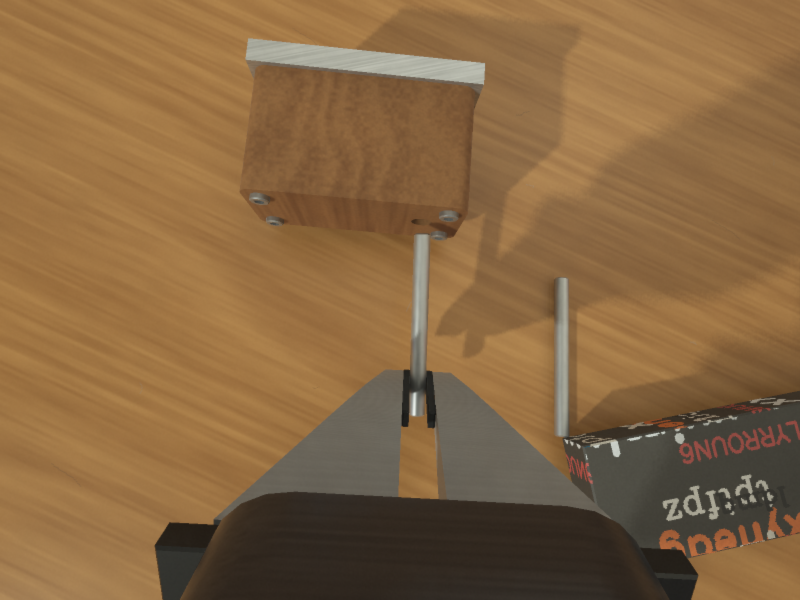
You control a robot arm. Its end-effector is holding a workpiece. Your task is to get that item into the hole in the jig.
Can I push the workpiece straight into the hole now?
No. Swing the workpiece's rear end 2.3° left and 9.3° closer to the camera, pivoting on its tip. Shift the workpiece 0.6 mm left and 3.2 mm farther from the camera. Then push it straight in.
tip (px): [422, 233]
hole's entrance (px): [421, 222]
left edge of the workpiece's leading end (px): [415, 233]
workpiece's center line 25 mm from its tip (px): [419, 312]
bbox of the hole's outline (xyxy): [411, 218, 431, 225]
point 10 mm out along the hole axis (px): [419, 252]
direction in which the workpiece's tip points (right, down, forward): [0.03, -1.00, -0.02]
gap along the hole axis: 4.7 mm
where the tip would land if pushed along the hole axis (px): [423, 219]
